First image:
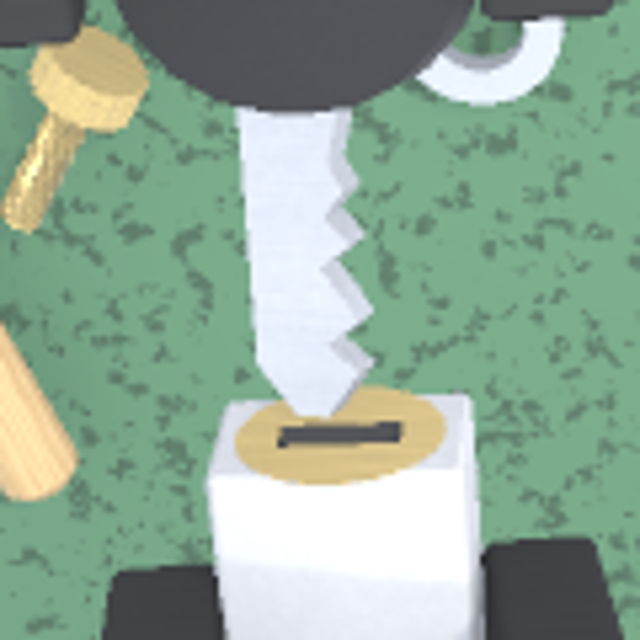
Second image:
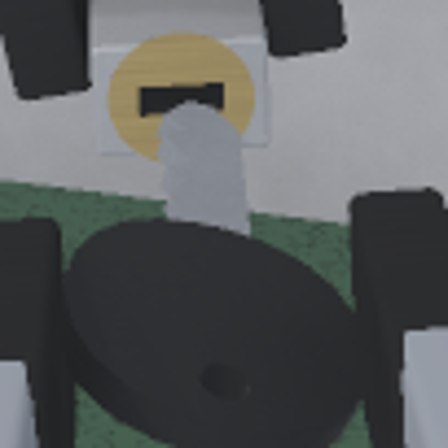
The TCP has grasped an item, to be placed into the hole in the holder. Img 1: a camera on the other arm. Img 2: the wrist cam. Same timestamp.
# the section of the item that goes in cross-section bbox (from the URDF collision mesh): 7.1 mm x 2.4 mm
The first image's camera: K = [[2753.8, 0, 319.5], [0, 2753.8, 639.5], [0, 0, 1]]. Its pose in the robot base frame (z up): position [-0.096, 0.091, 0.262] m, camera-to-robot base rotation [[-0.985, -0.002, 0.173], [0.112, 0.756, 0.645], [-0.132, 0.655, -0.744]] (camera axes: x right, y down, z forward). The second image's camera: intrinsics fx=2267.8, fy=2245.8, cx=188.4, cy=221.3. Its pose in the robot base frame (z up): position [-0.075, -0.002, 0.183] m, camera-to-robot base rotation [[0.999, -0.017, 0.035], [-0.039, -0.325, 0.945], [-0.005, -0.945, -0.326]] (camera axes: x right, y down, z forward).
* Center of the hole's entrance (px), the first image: (340, 434)
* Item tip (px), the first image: (321, 410)
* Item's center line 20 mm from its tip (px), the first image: (298, 86)
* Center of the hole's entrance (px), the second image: (181, 99)
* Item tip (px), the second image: (195, 114)
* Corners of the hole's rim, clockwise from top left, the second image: (137, 87), (223, 82), (224, 111), (139, 116)
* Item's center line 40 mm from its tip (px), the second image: (218, 413)
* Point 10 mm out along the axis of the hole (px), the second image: (185, 149)
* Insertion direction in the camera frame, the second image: [-0.04, -0.47, 0.88]
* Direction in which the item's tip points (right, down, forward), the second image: [-0.04, -0.60, 0.80]
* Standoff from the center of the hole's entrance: 1 mm
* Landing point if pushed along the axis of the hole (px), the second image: (195, 108)
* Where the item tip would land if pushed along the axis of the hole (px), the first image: (322, 428)
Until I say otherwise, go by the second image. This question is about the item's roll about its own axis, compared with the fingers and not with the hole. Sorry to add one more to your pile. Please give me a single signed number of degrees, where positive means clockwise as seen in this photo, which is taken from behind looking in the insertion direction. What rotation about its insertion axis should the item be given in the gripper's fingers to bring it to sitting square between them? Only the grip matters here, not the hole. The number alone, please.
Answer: -21
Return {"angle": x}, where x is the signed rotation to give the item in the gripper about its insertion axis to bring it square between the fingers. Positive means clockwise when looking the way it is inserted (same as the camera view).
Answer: {"angle": -21}
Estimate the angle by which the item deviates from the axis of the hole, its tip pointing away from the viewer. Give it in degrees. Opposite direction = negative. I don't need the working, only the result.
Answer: -9
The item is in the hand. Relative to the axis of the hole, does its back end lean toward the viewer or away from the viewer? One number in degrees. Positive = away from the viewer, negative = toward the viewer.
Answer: 9
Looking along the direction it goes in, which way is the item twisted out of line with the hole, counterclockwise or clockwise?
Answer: It's twisted 20° clockwise out of line.
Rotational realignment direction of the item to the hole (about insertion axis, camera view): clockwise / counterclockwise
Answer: counterclockwise
